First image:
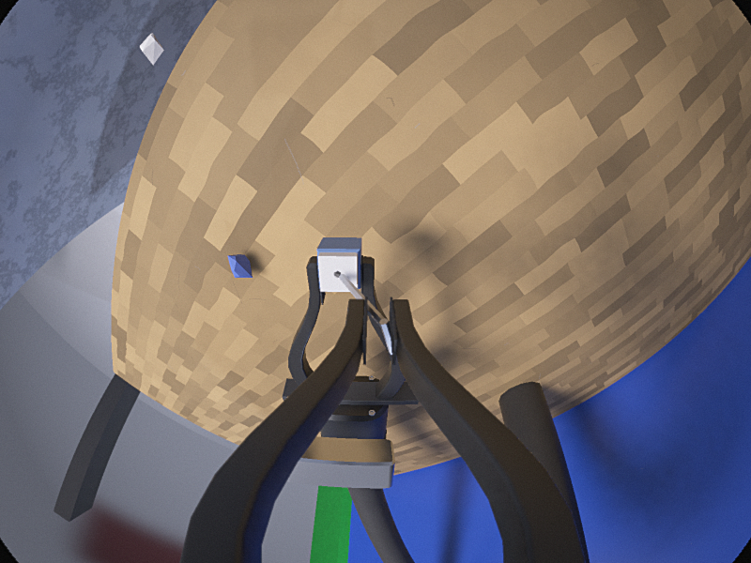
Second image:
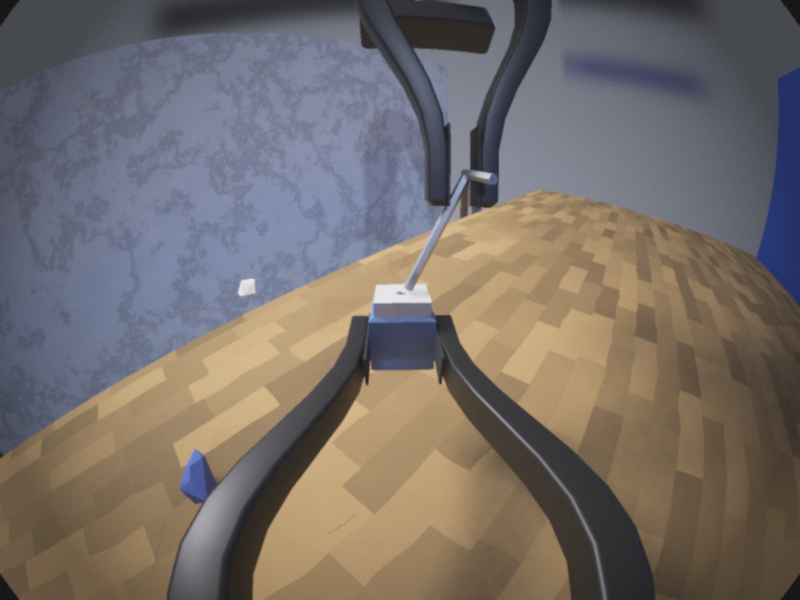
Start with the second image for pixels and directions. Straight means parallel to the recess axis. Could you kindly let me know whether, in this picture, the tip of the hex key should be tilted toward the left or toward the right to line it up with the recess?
The tip should be tilted toward the right.
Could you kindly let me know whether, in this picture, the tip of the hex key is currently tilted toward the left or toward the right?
The tip is tilted toward the left.
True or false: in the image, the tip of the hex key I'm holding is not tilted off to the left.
False
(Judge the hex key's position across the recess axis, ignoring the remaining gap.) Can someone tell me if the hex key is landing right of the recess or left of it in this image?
It's landing right of it.
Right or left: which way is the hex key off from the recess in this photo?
It's off to the right.
